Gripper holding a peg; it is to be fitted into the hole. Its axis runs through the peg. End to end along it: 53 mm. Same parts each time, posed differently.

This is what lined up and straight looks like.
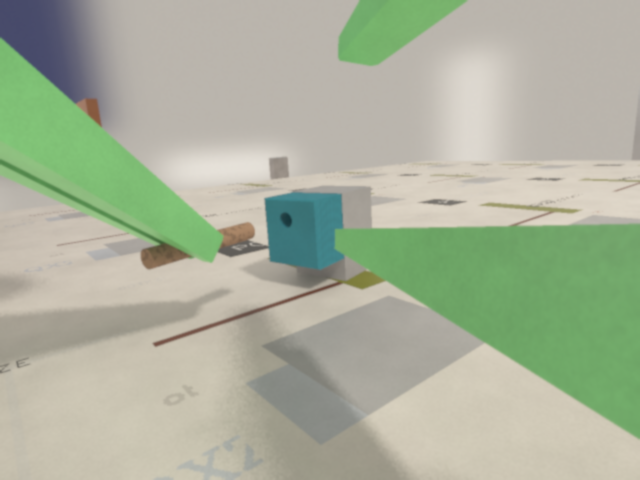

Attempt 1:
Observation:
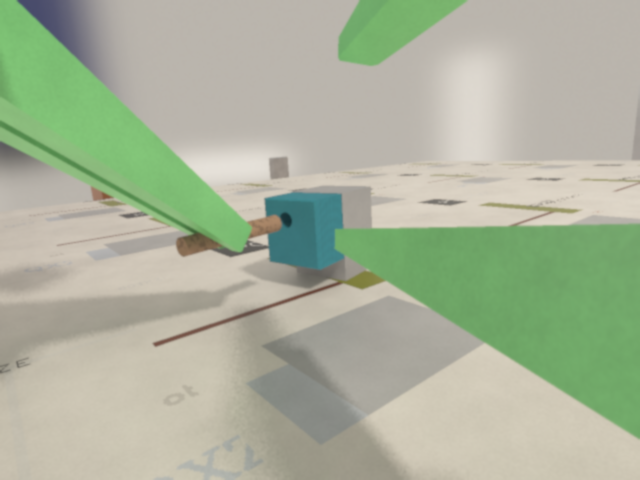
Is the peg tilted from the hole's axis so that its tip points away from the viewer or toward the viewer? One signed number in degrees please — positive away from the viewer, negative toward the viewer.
-3
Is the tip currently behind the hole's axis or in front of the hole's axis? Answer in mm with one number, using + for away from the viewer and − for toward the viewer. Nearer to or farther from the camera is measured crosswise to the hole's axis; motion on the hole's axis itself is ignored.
-2.9
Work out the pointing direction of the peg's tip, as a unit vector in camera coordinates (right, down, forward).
[0.63, -0.21, 0.75]

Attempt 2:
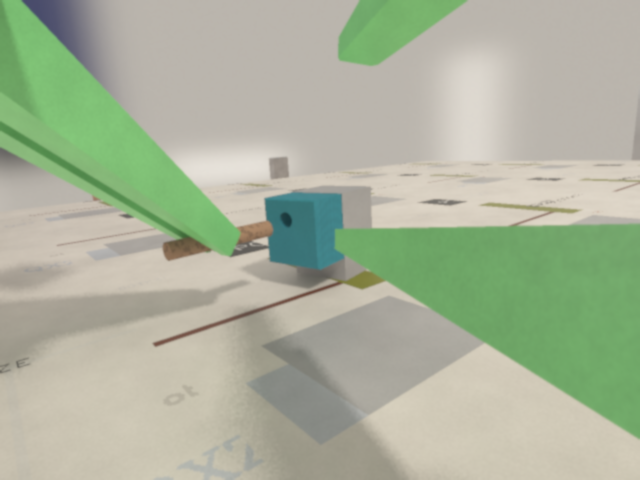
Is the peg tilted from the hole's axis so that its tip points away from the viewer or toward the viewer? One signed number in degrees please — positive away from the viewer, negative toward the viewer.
-10
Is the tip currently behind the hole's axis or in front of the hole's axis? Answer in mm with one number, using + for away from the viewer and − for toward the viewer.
3.2
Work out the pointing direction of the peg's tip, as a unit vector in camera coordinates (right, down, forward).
[0.71, -0.20, 0.67]

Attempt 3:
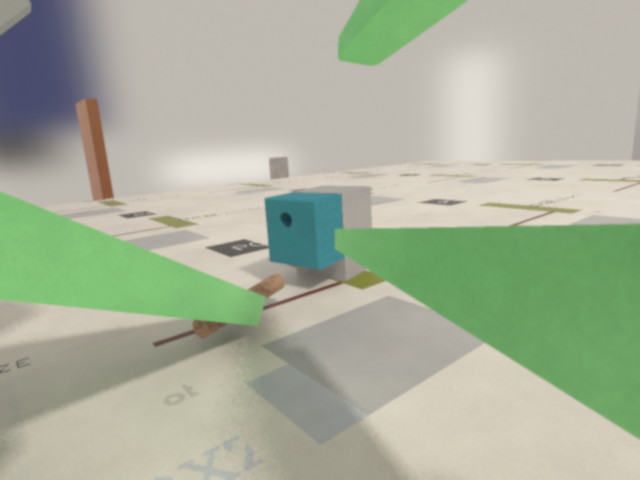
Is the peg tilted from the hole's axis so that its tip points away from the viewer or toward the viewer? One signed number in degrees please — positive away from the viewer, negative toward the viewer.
7
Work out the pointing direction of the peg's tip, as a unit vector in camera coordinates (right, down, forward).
[0.47, -0.25, 0.85]

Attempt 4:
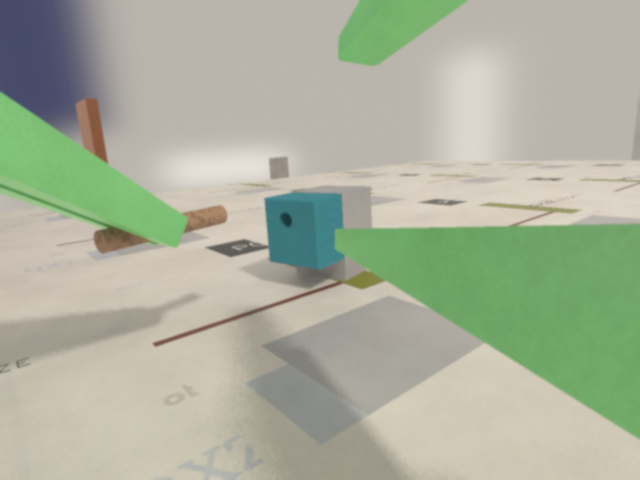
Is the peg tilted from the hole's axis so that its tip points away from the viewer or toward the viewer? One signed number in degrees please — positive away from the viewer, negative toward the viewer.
0
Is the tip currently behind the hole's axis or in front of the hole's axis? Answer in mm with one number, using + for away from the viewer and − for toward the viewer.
-2.3
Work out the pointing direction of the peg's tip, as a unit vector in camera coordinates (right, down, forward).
[0.59, -0.22, 0.78]

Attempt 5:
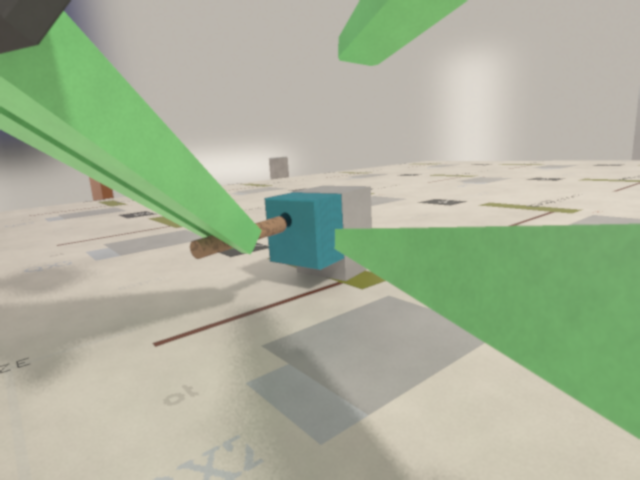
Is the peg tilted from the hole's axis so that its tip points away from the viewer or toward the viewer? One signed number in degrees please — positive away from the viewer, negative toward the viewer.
0
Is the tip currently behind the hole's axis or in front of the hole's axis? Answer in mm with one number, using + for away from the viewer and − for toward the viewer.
0.5
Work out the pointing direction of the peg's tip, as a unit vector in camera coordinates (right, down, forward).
[0.58, -0.23, 0.78]

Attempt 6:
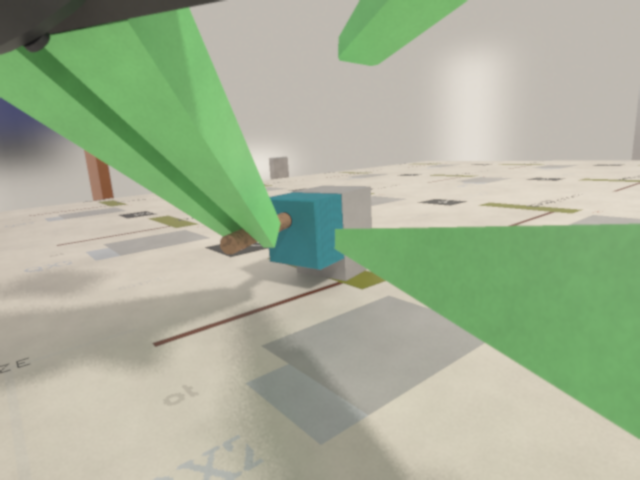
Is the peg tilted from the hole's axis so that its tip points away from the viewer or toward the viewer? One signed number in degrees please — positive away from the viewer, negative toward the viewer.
15
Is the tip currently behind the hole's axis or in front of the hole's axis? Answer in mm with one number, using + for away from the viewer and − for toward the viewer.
0.0
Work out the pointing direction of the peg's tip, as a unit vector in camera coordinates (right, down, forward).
[0.34, -0.23, 0.91]
